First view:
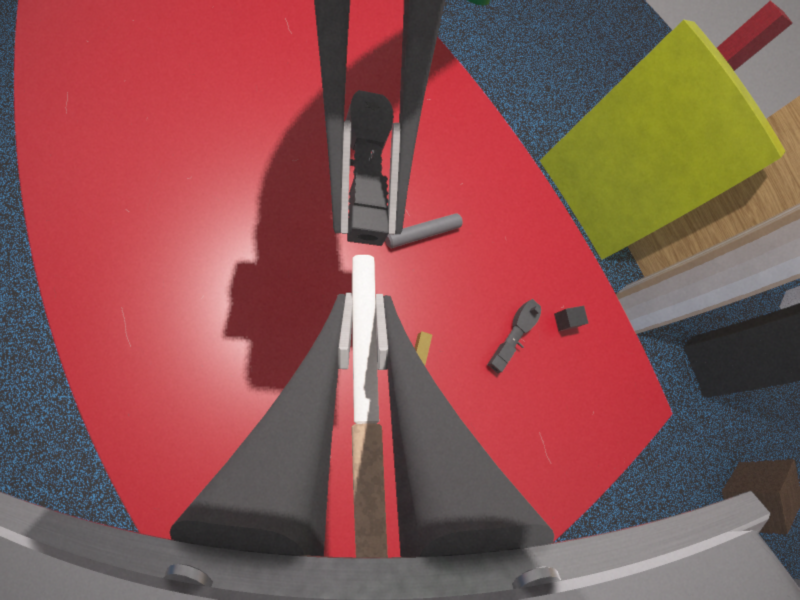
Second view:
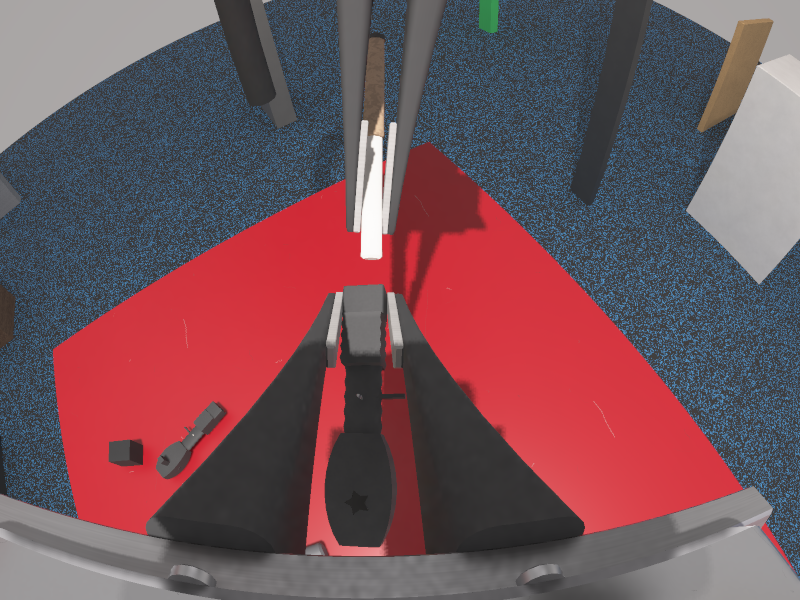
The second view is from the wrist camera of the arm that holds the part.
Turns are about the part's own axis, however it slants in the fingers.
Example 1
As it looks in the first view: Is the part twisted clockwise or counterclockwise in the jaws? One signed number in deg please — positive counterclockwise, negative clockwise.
-10.6
